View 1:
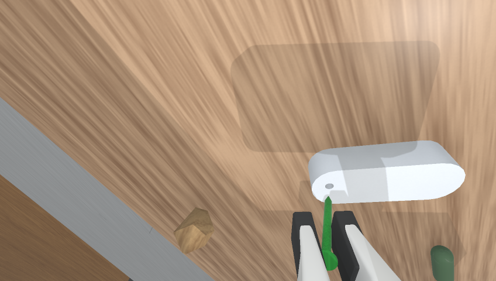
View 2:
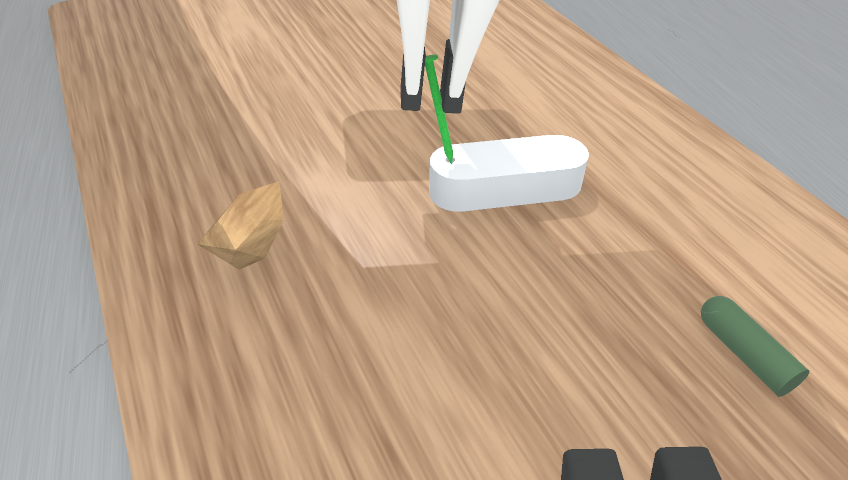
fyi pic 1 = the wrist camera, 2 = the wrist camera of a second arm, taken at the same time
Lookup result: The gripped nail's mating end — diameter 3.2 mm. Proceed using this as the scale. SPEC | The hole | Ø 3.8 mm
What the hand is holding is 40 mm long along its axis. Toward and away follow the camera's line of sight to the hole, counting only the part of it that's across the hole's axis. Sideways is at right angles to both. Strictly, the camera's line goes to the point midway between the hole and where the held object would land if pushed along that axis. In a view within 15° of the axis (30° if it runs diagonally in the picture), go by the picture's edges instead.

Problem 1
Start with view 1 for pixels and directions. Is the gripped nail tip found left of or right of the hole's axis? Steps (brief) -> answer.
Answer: Leading end at [328, 196], hole at [329, 186]
Gap along the axis ≈ 1.7 mm
Pushed straight in, it lands at [327, 193]
Its miss has a component of 3.3 px left
Scale that way ≈ 2.2 px/mm
Offset = 3.3 / 2.2 = 1.5 mm
Final answer: Left
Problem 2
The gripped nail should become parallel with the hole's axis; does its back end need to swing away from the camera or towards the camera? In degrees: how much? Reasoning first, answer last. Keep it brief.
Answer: If it were straight, the gripped nail would be seen about 51° from end-on
It's seen about 30° from end-on
Its back end leans 51 - 30 = 21° towards the camera, so its leading end points away from the camera
Final answer: Away, 21 degrees
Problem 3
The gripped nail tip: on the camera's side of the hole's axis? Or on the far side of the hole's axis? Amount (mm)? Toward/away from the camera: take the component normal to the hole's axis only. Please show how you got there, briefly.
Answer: View 1: leading end at [328, 196], hole at [329, 186]
View 2: leading end at [451, 164], hole at [450, 159]
Let g be the gap along the axis, d the offset away from view 1's camera, and s the offset to the right in view 1
s ≈ -1.5 mm
In view 1 it looks 4.6 mm out along the axis: 0.75 g + 0.66 d + 0.01 s = 4.6
In view 2 it looks -1.7 mm out along the axis: 0.8 g - 0.55 d + 0.24 s = -1.7
Solving: g = 1.8 mm, d = 5.0 mm
Final answer: Far side, 5.0 mm
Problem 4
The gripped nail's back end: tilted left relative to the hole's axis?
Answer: Yes
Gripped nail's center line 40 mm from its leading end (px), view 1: [325, 260]
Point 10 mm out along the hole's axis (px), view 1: [333, 203]
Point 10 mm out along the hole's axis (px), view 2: [451, 138]
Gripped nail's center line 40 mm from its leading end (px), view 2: [428, 58]
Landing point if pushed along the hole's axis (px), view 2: [451, 167]
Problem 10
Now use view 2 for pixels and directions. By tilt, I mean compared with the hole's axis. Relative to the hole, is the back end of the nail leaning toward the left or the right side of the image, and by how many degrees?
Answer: Toward the left side, 15 degrees
